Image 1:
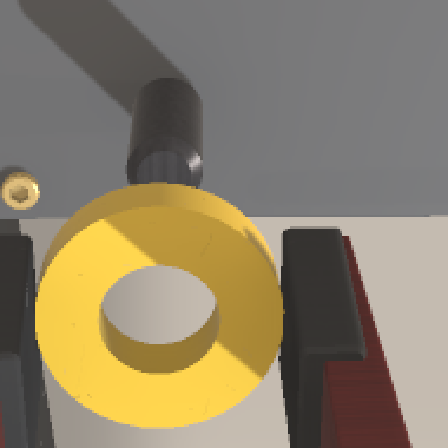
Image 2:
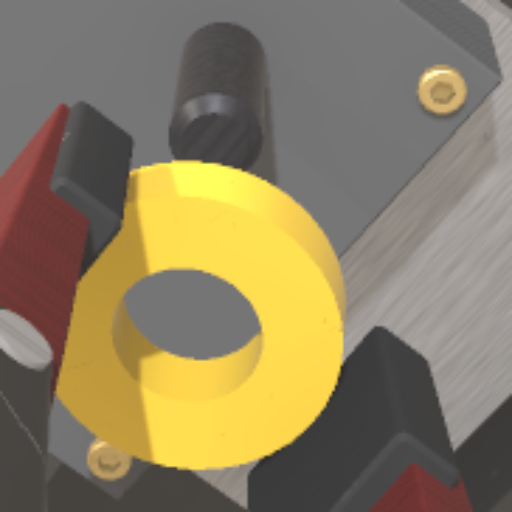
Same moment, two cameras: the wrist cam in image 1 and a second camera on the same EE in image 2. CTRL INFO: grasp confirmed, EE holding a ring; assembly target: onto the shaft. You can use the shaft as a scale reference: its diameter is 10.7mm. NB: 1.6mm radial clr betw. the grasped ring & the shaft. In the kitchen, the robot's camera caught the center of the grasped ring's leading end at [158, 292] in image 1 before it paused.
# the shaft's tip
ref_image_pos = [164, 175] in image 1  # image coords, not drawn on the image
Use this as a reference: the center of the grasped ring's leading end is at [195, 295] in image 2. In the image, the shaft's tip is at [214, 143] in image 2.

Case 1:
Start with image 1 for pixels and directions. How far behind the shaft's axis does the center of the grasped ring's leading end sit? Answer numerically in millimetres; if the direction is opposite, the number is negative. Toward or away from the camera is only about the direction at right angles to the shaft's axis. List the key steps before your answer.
Image 1: leading end at [158, 292], shaft at [164, 175]
Image 2: leading end at [195, 295], shaft at [214, 143]
Let g be the gap along the axis, d the offset away from image 1's camera, and s the offset to the right in image 1
s ≈ 0.1 mm
In image 1 it looks 13.7 mm out along the axis: 0.43 g + 0.9 d = 13.7
In image 2 it looks 14.3 mm out along the axis: 0.43 g - 0.73 d - 0.53 s = 14.3
Solving: g = 32.7 mm, d = -0.4 mm
Final answer: -0.4

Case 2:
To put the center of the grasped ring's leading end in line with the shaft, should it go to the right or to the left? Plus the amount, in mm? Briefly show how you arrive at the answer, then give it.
Leading end at [158, 292], shaft at [164, 175]
Gap along the axis ≈ 32.8 mm
Pushed straight on, it lands at [164, 173]
Its miss has a component of 0.5 px to the right
Scale that way ≈ 7.22 px/mm
Offset = 0.5 / 7.22 = 0.1 mm
Final answer: left, 0.1 mm

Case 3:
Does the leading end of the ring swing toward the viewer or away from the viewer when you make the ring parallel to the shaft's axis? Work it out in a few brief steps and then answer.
Leading end at [158, 292]
10 mm back along its center line: [159, 333]
If it were straight, that would be at [155, 337]
The difference has a component of 3.8 px toward the viewer
At about 7.72 px/mm, that's 3.8 / 7.72 = 0.5 mm
Its rear end leans asin(0.5 / 10) = 3° that way, so its leading end points away from the viewer
Final answer: toward

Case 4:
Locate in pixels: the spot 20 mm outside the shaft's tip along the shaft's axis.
[160, 243]

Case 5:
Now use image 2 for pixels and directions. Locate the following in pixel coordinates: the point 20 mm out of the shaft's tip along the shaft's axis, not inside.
[205, 229]

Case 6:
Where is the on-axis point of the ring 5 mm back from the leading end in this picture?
[189, 324]

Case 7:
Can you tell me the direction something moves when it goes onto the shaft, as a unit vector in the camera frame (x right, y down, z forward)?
[0.07, -0.29, 0.96]

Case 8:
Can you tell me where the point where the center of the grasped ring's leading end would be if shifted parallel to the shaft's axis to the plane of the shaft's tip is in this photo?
[212, 145]

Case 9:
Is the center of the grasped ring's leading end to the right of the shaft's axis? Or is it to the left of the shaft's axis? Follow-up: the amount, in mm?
left, 0.3 mm
